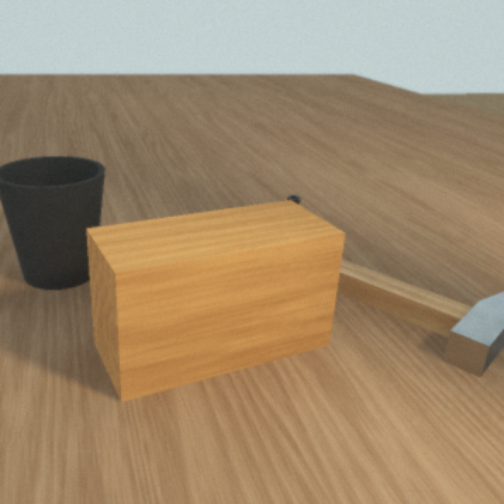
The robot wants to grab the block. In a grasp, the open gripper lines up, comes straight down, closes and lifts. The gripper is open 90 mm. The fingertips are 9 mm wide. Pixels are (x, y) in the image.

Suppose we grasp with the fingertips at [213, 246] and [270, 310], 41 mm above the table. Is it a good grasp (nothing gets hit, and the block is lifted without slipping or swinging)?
Yes.
